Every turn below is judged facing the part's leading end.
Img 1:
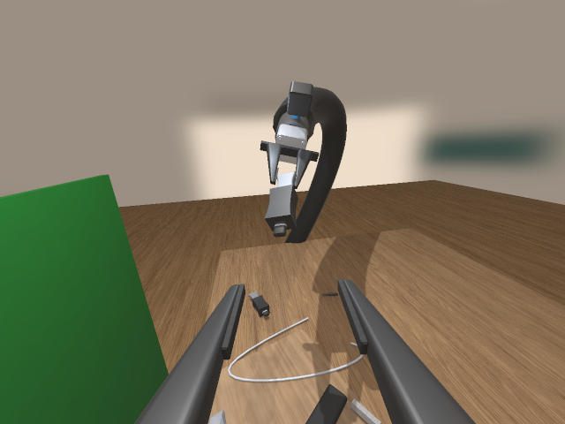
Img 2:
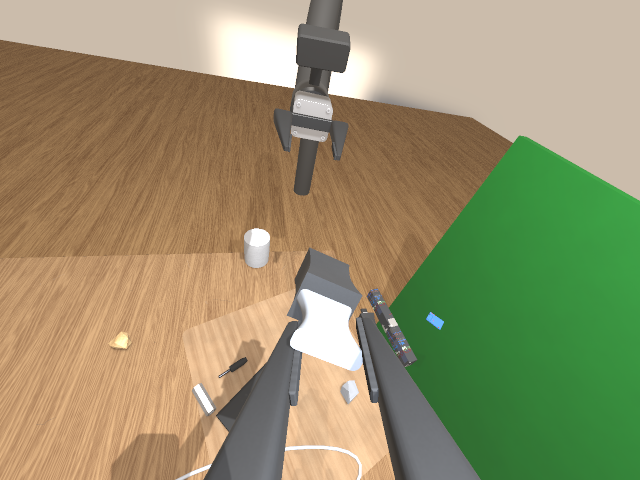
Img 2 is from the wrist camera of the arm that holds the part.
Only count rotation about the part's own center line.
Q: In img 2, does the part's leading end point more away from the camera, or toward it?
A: Away

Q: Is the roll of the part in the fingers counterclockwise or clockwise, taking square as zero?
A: Counterclockwise
